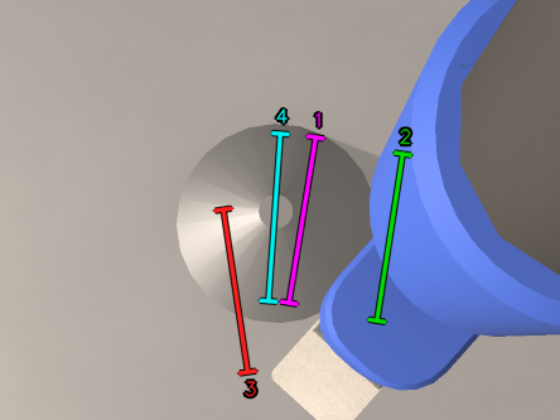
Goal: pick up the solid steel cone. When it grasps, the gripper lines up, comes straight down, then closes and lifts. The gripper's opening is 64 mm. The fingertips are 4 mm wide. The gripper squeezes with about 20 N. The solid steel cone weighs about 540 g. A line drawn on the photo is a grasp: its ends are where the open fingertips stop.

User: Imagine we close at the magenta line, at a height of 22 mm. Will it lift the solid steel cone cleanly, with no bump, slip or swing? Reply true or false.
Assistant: false
